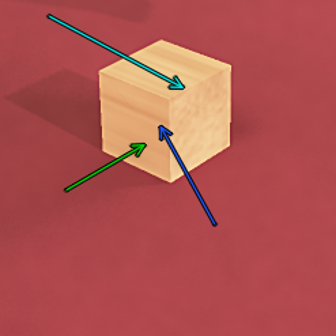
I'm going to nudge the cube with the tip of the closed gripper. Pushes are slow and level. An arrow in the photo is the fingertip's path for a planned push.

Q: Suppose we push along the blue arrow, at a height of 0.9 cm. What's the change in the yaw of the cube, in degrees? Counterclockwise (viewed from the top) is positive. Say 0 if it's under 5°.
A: -31
